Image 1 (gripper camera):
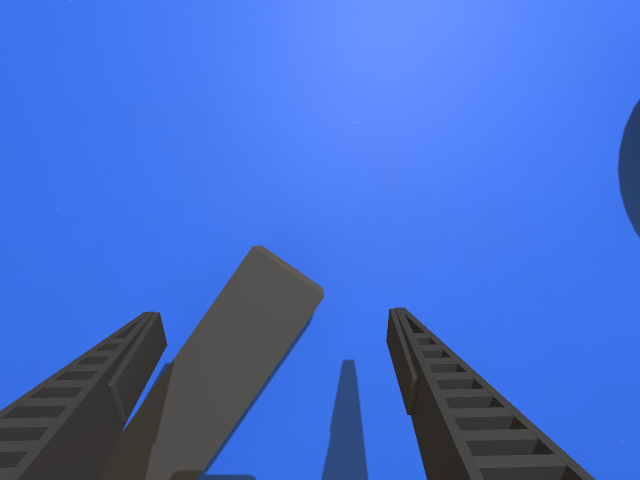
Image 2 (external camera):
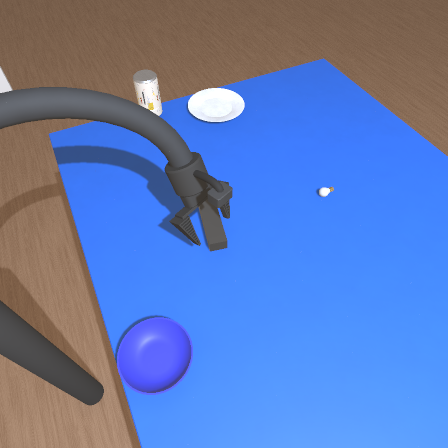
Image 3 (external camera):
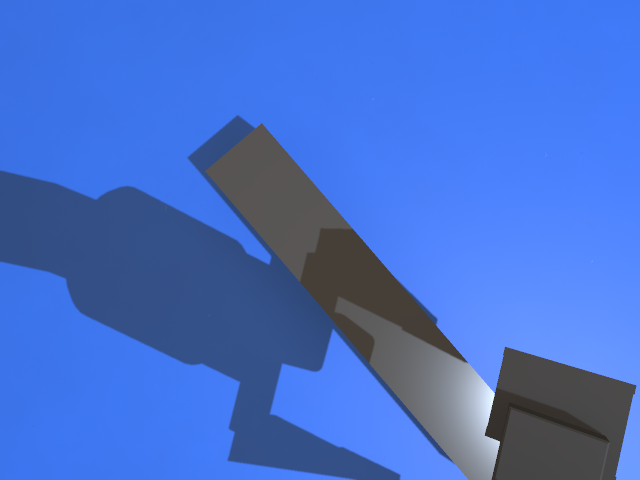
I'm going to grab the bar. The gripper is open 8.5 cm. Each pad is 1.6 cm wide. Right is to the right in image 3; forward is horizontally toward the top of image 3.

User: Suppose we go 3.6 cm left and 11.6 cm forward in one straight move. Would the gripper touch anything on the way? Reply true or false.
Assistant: false
